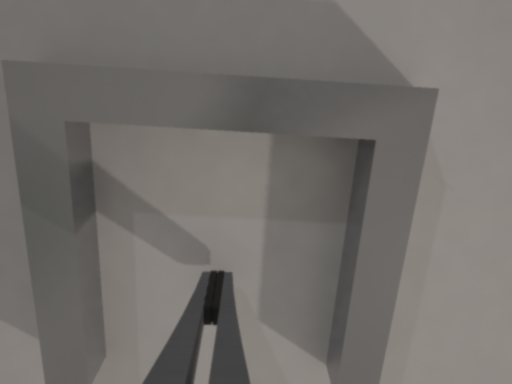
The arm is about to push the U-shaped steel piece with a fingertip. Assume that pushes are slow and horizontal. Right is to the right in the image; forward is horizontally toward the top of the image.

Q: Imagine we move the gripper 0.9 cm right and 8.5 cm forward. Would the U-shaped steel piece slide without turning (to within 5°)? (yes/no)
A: yes

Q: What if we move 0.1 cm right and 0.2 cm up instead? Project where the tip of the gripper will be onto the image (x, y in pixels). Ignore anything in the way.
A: (220, 281)

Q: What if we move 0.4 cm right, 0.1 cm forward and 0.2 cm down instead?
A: (229, 273)

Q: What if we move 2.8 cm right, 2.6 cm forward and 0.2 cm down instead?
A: (299, 207)

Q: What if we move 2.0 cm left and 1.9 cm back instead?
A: (165, 324)
